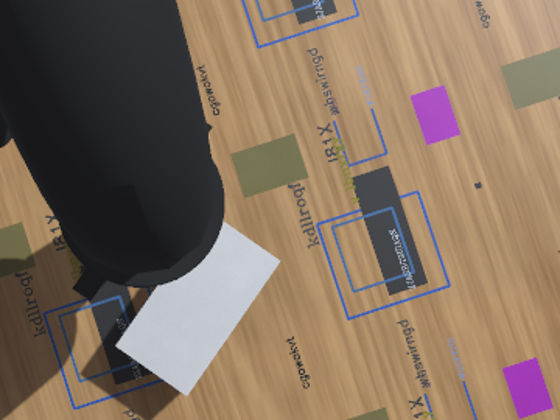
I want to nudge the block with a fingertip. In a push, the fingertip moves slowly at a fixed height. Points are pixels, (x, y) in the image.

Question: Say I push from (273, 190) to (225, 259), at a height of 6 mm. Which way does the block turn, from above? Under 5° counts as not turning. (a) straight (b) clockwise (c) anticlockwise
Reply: a
